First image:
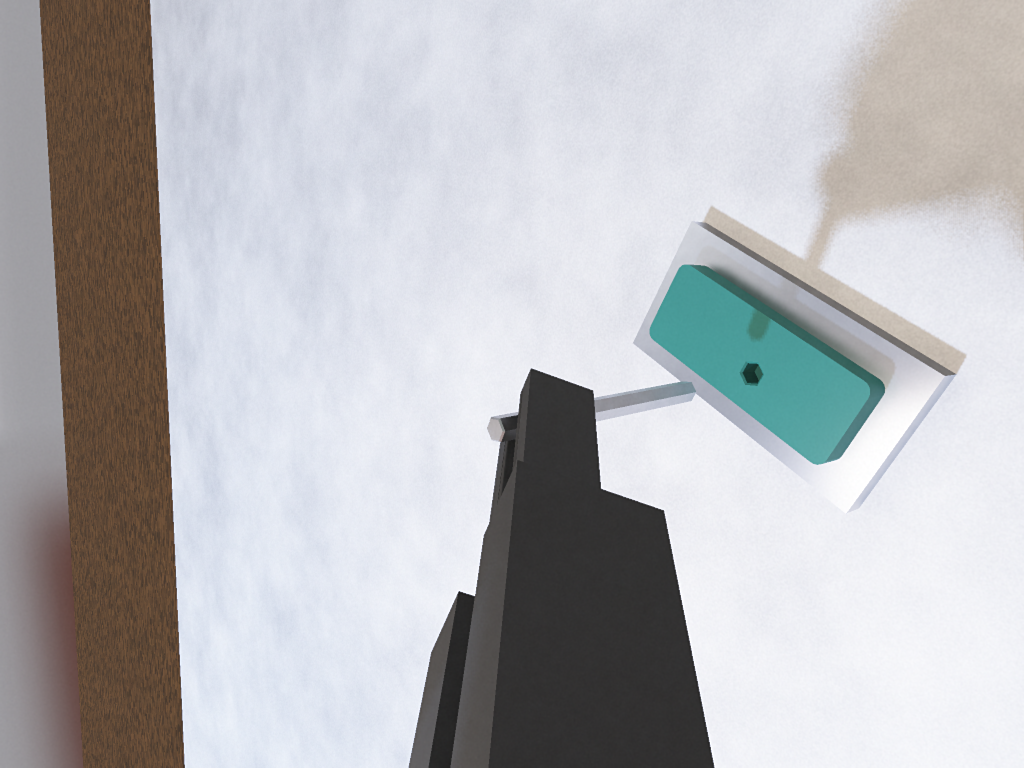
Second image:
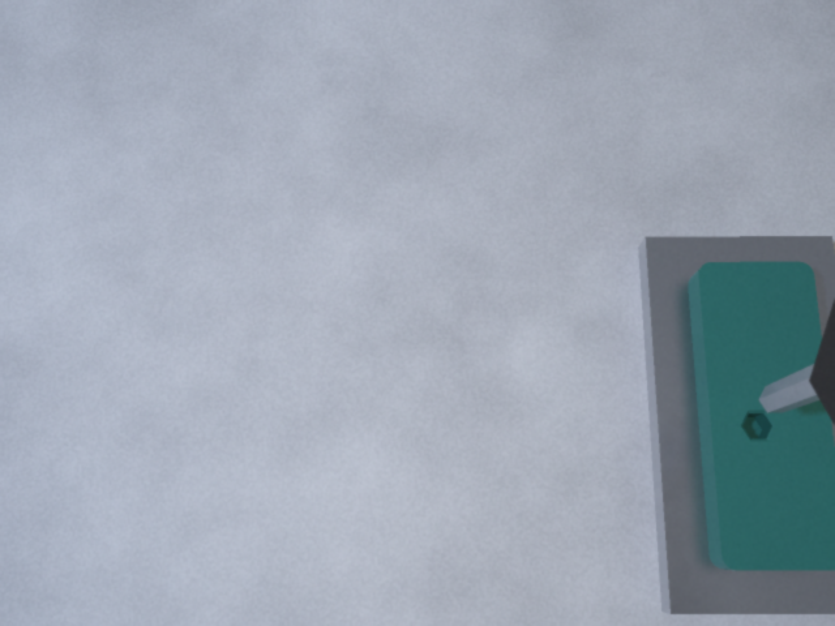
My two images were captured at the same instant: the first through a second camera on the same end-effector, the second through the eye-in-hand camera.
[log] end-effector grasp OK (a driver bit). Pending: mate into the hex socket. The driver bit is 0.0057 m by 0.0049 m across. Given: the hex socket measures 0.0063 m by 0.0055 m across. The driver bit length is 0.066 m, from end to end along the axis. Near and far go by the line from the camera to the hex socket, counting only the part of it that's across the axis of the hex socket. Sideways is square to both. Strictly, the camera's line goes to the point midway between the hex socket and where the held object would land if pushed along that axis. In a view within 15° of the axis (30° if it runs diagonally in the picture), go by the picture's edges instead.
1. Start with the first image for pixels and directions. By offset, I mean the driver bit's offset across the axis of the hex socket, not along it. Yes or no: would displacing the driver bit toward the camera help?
Yes
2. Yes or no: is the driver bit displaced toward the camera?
No
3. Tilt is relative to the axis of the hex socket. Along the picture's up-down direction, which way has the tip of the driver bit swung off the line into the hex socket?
Upward
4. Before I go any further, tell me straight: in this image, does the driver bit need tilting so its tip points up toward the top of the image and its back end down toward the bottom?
No
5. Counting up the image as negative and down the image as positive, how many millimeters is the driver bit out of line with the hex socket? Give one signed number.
+3 mm
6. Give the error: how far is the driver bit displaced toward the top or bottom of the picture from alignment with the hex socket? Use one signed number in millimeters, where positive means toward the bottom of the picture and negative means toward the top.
+3 mm
